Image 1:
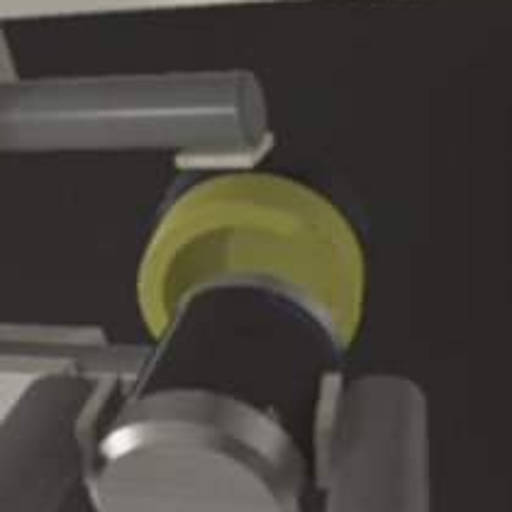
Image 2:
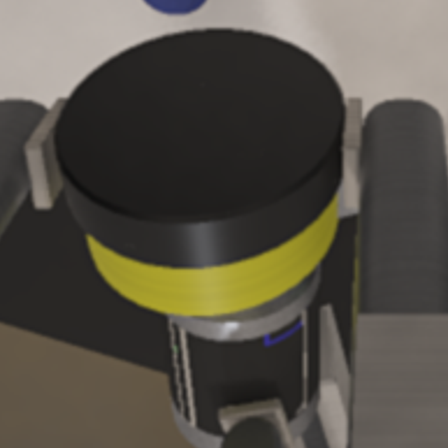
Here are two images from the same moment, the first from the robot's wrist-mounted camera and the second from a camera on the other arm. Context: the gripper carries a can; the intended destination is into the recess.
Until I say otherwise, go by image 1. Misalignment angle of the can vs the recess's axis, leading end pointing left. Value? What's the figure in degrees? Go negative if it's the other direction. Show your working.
Leading end at (260, 339)
30 mm back along its center line: (214, 452)
If it were straight, that would be at (232, 450)
The difference has a component of 17.6 px left
At about 6.6 px/mm, that's 17.6 / 6.6 = 2.7 mm
Its back end leans asin(2.7 / 30) = 5° that way, so its leading end points right
So: -5

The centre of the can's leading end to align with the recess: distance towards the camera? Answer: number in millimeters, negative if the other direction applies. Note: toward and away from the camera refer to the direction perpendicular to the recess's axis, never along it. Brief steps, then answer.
Image 1: leading end at (260, 339), recess at (249, 302)
Image 2: leading end at (237, 251), recess at (216, 213)
Let g be the gap along the axis, d the offset away from image 1's camera, and s the offset to the right in image 1
s ≈ 3.7 mm
In image 1 it looks 5.7 mm out along the axis: 0.56 g + 0.83 d - 0.01 s = 5.7
In image 2 it looks 2.9 mm across the axis (right is positive): -0.99 d - 0.17 s = 2.9
Solving: g = 15.5 mm, d = -3.6 mm
So: -3.6

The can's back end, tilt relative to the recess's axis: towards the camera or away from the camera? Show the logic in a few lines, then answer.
Leading end at (260, 339)
30 mm back along its center line: (214, 452)
If it were straight, that would be at (232, 450)
The difference has a component of 7.2 px away from the camera
At about 4.87 px/mm, that's 7.2 / 4.87 = 1.5 mm
Its back end leans asin(1.5 / 30) = 3° that way, so its leading end points towards the camera
So: Away
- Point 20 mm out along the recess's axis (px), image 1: (232, 363)
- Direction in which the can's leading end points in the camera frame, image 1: [0.13, -0.58, 0.80]
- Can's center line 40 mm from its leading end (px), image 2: (247, 390)
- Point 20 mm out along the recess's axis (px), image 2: (225, 286)
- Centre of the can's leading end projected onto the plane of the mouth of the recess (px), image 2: (230, 193)
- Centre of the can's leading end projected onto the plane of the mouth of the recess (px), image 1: (272, 292)

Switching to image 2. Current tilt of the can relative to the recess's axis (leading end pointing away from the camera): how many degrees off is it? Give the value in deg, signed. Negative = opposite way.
6

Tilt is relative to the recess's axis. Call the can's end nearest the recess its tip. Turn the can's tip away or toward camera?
toward
